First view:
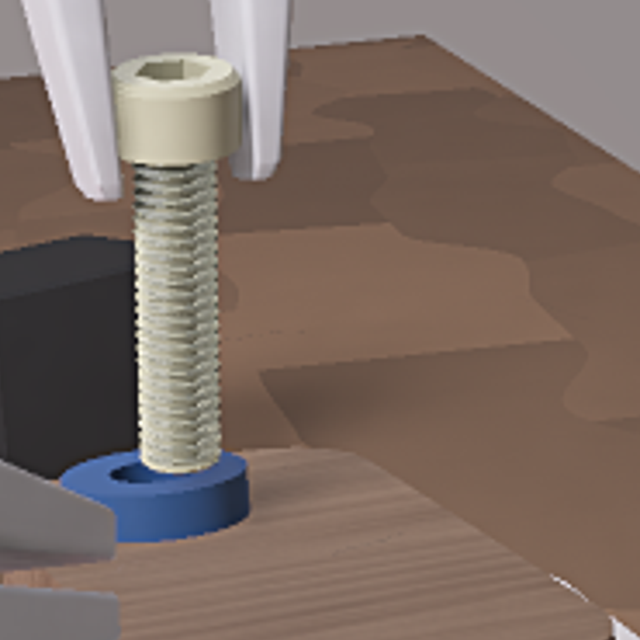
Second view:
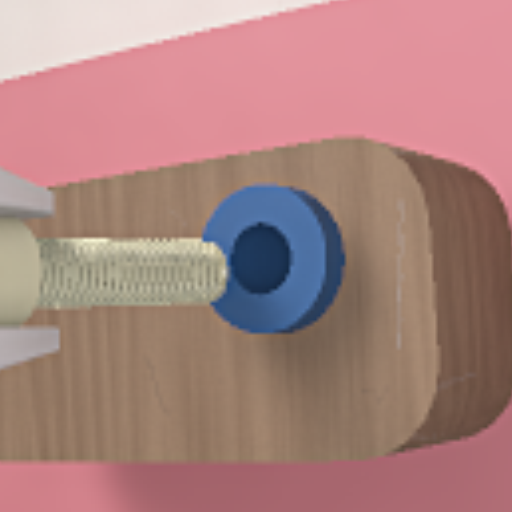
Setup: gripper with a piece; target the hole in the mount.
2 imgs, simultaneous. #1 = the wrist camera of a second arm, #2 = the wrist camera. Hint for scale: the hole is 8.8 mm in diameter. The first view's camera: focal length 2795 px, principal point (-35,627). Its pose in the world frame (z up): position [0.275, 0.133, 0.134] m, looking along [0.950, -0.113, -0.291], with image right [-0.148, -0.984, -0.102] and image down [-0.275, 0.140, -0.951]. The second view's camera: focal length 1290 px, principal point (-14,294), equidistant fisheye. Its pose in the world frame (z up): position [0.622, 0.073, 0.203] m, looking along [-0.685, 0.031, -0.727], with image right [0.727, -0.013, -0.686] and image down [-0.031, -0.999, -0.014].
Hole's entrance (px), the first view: (153,471)
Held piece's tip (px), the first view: (180,458)
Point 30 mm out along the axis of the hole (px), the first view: (127,166)
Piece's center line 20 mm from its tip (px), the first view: (176,261)
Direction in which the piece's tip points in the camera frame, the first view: [0.05, 0.89, 0.45]
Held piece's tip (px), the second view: (206,272)
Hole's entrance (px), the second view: (260,258)
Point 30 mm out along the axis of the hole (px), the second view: (111,248)
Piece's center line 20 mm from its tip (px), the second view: (84,272)
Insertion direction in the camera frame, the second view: [0.69, 0.01, 0.73]
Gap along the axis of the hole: 2.5 mm
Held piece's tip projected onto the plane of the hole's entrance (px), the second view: (217,272)
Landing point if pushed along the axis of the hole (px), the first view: (182,484)
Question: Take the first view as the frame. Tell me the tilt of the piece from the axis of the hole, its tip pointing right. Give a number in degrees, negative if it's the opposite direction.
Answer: -3.2
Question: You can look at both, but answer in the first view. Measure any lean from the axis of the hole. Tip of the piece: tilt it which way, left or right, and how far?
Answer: 3.2° to the right
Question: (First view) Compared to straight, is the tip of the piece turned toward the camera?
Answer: No
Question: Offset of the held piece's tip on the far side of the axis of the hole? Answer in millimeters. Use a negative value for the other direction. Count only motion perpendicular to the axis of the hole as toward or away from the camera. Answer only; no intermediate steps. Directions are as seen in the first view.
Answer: -6.0
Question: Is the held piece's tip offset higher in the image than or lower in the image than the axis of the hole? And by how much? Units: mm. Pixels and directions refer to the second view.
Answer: Lower, 2.1 mm
